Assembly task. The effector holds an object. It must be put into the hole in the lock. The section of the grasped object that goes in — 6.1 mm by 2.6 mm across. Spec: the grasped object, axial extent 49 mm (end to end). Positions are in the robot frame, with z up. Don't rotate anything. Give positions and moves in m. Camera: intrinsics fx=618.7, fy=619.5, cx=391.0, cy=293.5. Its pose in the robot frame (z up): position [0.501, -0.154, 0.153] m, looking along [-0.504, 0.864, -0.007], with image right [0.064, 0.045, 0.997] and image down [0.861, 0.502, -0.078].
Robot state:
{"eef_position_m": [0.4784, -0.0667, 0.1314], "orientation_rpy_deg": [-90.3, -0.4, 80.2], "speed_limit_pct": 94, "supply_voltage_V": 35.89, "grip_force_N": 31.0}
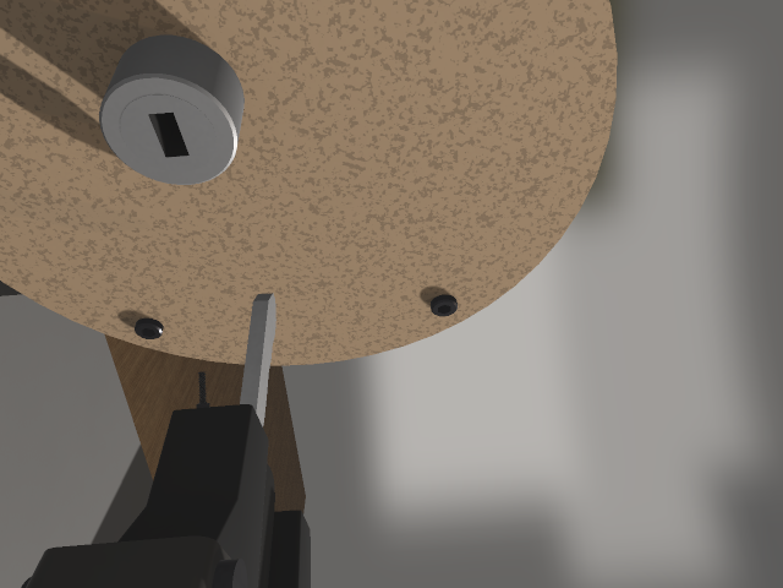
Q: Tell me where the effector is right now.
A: [0.4784, -0.0667, 0.1314]
